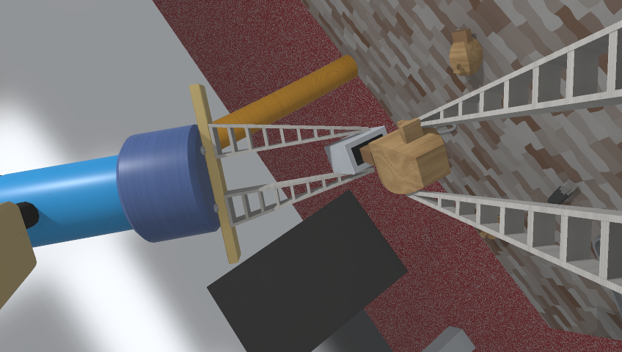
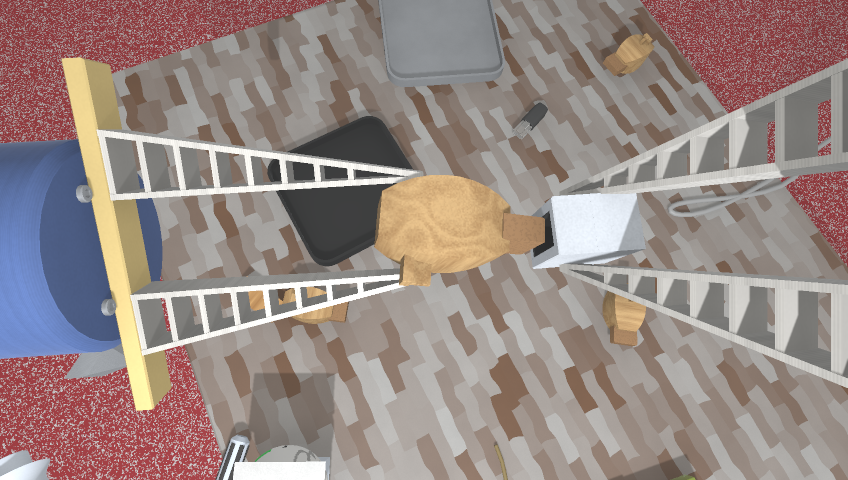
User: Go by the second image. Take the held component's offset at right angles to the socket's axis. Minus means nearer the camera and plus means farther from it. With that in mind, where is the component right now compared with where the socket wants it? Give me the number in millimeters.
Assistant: +2.3 mm
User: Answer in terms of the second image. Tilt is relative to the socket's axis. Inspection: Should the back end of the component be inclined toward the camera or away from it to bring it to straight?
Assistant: The back end should be inclined 6.2° away from the camera.
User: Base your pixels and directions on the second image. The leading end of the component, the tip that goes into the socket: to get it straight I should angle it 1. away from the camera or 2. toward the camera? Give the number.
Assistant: 2
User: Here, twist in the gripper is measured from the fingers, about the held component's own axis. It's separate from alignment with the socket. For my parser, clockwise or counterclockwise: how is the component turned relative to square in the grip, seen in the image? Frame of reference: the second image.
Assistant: counterclockwise
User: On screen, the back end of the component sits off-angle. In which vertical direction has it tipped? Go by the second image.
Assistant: Up
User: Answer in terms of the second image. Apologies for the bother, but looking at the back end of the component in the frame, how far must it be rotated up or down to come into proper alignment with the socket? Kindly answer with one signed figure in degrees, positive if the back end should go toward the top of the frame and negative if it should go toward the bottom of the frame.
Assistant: -10.0°
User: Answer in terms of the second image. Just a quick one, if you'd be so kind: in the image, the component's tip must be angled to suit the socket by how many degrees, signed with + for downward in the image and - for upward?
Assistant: -10.0°
